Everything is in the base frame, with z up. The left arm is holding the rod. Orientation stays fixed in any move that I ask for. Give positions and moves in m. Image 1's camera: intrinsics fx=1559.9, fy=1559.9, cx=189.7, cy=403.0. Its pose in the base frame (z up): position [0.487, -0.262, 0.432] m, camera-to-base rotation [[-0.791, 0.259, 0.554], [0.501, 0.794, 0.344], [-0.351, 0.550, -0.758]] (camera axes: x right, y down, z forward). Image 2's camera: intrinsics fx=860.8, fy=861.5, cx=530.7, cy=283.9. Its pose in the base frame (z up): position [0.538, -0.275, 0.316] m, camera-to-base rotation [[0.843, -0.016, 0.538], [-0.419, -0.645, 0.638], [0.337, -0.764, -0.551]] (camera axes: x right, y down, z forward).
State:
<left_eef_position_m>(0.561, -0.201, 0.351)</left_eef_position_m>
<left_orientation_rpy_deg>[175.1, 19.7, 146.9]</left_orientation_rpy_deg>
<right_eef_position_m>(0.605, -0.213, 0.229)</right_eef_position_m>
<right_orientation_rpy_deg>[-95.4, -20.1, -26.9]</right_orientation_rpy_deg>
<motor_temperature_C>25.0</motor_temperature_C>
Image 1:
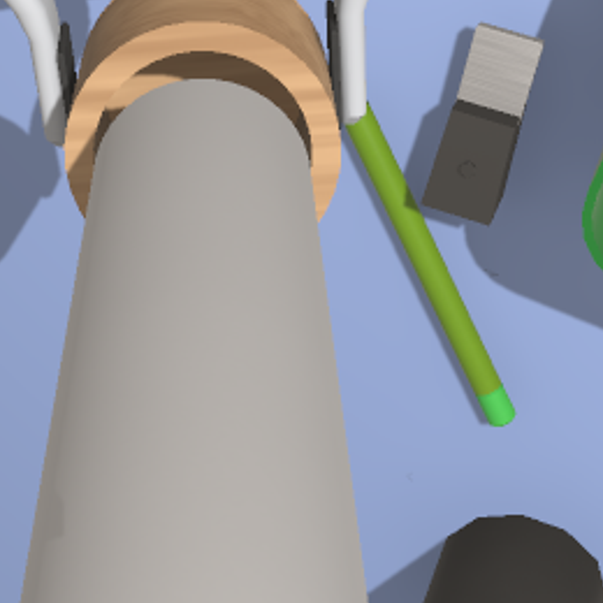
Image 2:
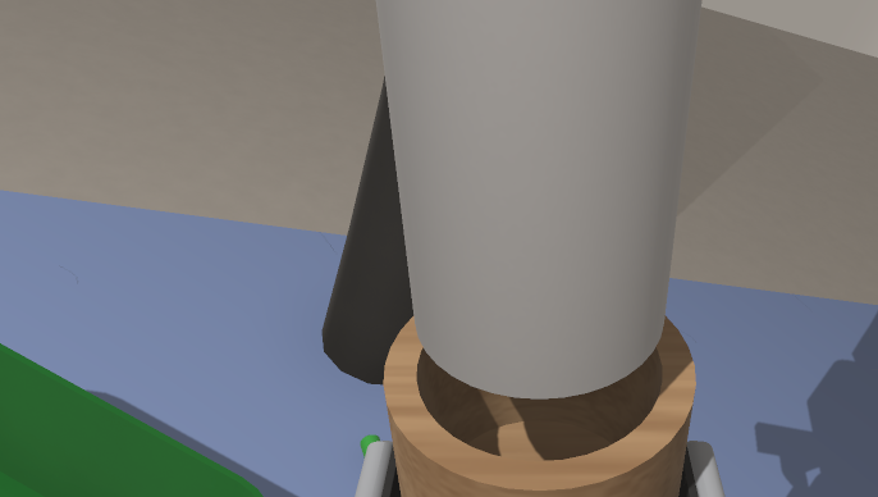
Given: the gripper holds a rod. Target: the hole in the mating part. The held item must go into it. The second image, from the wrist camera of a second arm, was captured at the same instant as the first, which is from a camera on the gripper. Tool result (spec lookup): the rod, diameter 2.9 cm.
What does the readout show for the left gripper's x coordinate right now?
0.561
